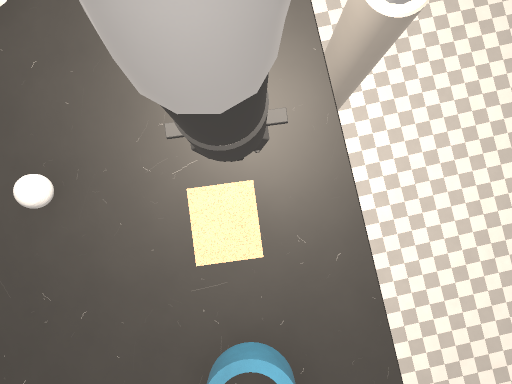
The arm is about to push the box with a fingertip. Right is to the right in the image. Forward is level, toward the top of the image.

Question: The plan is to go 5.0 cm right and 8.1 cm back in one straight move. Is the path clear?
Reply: No.
